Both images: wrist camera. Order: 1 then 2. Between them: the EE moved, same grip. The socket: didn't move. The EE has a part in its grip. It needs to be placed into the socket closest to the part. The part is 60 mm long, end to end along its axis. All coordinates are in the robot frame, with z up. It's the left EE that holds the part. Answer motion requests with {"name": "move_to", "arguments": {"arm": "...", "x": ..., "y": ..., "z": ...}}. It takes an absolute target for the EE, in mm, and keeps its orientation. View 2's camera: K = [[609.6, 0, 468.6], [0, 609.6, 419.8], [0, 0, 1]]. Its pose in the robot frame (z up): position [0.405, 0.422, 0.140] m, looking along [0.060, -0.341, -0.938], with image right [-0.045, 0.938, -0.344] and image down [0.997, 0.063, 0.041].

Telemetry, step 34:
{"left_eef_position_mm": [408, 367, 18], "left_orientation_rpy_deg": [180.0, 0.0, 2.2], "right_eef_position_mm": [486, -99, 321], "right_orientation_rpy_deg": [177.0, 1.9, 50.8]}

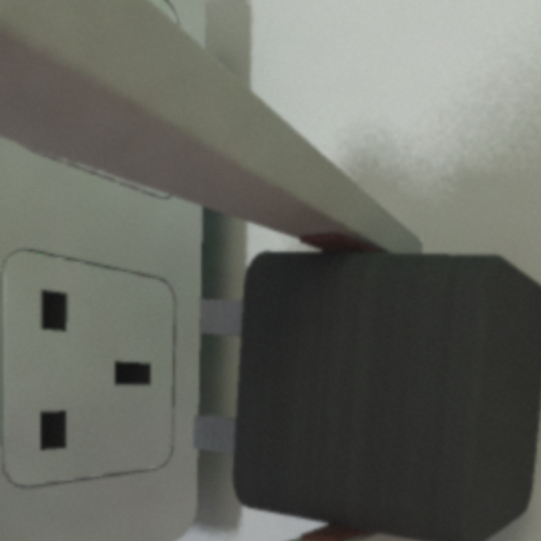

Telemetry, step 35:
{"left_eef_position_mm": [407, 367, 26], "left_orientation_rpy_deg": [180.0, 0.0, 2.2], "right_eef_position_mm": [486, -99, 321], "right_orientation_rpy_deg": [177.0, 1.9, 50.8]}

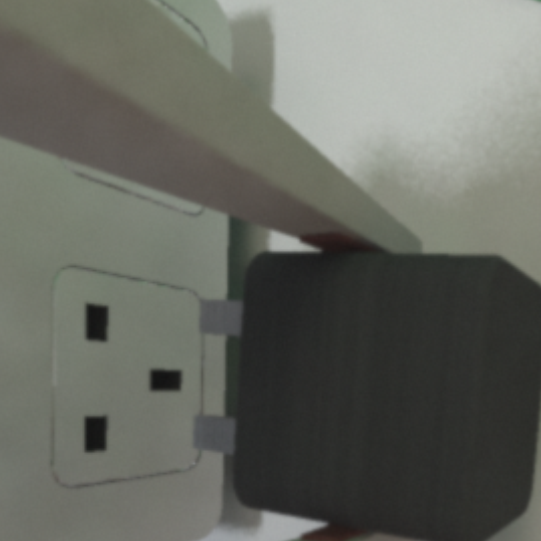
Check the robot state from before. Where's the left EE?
[407, 367, 26]
